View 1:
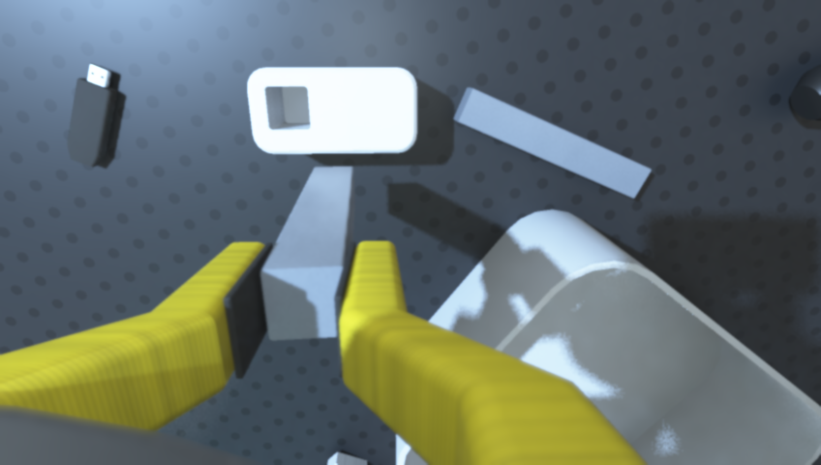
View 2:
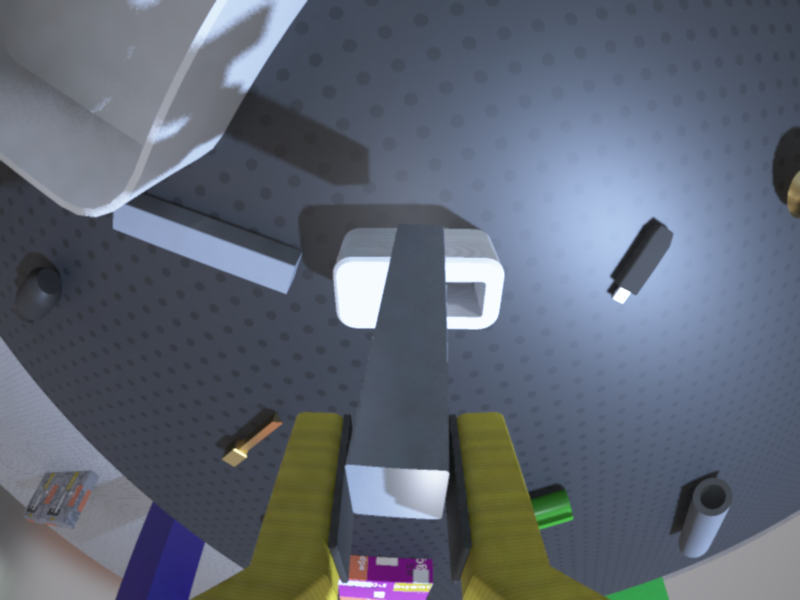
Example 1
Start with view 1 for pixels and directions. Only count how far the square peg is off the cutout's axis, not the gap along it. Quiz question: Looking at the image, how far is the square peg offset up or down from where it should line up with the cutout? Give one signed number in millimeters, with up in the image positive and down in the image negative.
-26.3 mm

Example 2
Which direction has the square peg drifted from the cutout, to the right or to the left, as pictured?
It has drifted to the right.

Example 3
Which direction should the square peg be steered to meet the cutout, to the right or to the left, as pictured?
It should be steered to the left.

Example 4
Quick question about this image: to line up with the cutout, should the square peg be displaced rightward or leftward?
It should be displaced leftward.

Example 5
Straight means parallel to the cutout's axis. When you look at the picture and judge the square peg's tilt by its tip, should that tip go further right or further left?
The tip should go further right.
